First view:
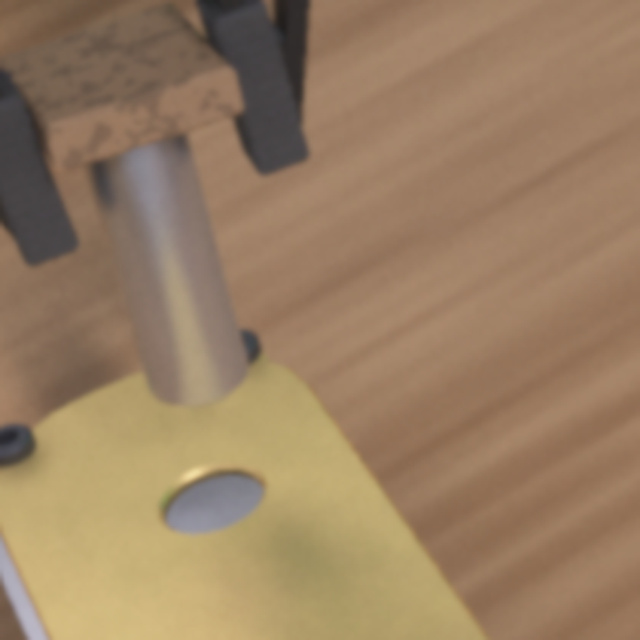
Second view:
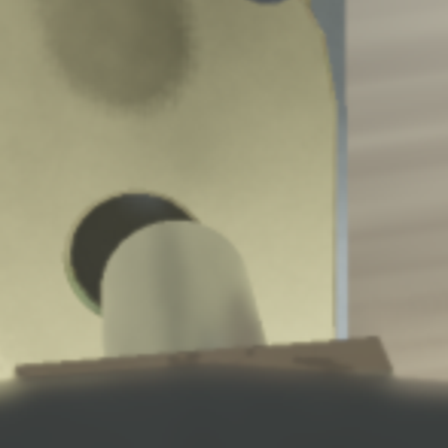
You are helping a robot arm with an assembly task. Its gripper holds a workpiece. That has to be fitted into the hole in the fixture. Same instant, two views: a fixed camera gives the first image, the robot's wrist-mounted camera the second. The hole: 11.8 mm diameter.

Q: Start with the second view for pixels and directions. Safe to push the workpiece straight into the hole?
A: Not yet. Tilt the workpiece's back end 4° left, pivoting on its tip. Move the workpiece 3.2 mm left and 3.2 mm away from the camera. Then slide it straight in.
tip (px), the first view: (201, 388)
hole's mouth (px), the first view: (212, 497)
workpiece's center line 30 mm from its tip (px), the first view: (134, 144)
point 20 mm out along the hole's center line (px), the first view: (157, 354)
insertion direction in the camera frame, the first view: [0.19, 0.69, 0.69]
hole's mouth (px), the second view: (137, 259)
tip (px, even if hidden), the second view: (174, 282)
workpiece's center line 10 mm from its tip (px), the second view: (182, 334)
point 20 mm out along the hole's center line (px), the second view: (124, 359)
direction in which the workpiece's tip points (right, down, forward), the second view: [-0.08, -0.33, 0.94]
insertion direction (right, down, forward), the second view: [0.00, -0.34, 0.94]
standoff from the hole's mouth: 12.2 mm
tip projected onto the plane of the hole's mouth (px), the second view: (178, 228)
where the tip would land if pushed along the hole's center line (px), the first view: (233, 473)
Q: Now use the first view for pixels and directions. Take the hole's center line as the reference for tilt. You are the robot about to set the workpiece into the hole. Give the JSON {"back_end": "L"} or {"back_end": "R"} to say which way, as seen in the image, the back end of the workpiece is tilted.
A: {"back_end": "R"}
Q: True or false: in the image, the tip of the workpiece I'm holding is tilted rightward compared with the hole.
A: False
